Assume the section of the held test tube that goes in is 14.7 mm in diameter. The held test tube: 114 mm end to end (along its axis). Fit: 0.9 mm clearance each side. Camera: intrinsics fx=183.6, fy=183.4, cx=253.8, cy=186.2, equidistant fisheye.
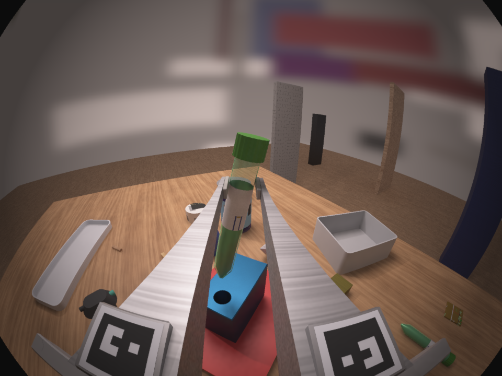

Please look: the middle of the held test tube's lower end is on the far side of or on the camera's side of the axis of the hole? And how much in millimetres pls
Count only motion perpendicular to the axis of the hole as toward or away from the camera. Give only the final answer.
4 mm to the far side

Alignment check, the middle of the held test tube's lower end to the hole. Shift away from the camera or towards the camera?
towards

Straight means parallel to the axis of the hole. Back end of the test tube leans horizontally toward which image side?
Right
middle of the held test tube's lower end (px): (221, 277)
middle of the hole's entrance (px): (222, 297)
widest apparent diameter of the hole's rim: 18 px
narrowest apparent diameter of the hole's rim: 14 px
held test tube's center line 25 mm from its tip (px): (225, 257)
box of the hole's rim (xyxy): [213, 290, 231, 304]
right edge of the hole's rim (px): (231, 296)
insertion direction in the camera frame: [-0.03, 0.92, 0.38]
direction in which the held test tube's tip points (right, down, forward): [-0.24, 0.90, 0.36]
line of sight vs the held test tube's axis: 39 degrees
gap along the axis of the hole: 25 mm
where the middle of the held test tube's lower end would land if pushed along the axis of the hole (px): (223, 293)
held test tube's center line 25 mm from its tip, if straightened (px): (218, 256)
